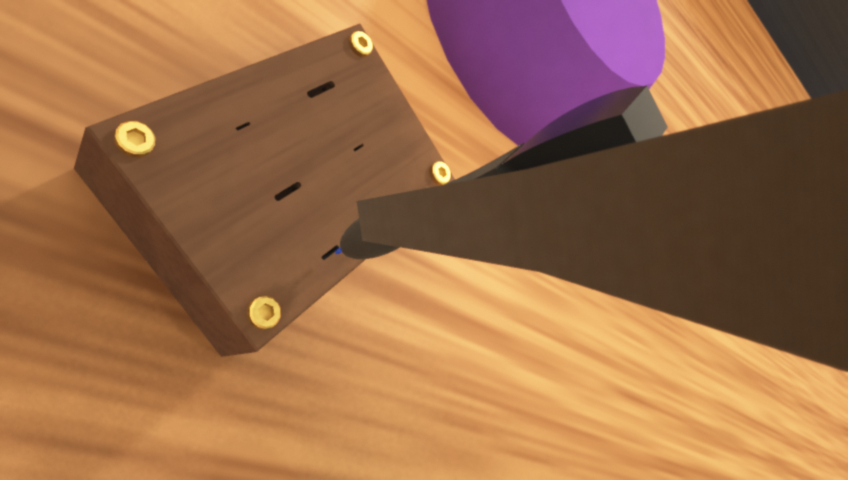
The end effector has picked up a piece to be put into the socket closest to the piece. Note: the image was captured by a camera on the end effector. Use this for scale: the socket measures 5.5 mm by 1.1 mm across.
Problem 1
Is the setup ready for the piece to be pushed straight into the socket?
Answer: Yes. It's lined up and straight, so guide it straight in.
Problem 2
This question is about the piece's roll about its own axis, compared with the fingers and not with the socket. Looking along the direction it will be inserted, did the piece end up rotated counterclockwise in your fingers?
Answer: Yes
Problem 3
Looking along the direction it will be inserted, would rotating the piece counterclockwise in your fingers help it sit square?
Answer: No
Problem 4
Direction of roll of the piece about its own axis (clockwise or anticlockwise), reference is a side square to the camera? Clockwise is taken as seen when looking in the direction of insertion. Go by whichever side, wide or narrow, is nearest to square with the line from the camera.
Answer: Anticlockwise
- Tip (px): [342, 247]
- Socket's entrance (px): [330, 252]
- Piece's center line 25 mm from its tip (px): [412, 218]
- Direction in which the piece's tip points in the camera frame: [-0.62, 0.22, 0.76]
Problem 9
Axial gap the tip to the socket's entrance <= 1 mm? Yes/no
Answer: No
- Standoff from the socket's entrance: 5.6 mm
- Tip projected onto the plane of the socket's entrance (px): [330, 252]
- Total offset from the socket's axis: 0.0 mm
